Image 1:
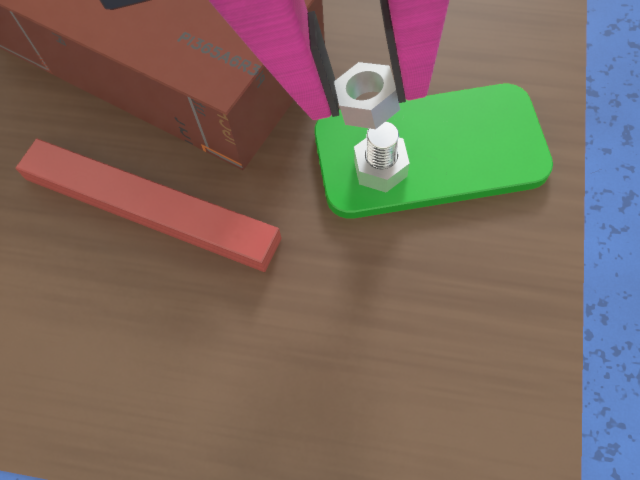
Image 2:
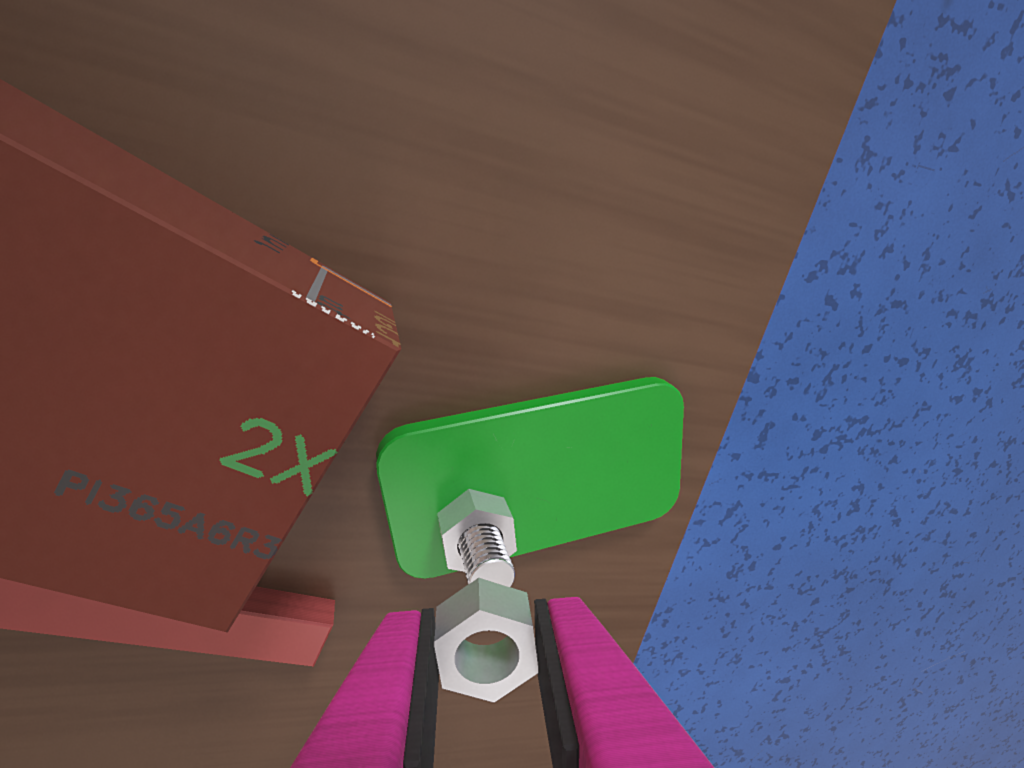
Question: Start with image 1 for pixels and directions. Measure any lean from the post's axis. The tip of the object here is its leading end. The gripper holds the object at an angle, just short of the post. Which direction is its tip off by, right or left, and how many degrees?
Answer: Right, 11 degrees

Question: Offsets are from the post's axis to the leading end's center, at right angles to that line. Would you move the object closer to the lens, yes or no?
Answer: Yes

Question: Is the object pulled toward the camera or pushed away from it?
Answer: pushed

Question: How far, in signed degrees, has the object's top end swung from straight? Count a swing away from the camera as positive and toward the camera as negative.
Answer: +5°

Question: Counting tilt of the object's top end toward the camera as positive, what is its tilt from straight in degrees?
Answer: -5°

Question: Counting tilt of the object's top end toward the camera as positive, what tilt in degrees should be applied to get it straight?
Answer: 5°

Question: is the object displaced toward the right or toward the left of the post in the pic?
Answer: toward the left

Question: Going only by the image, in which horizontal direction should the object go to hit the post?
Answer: Rightward

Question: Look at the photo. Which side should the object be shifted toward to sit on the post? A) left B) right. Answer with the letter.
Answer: B
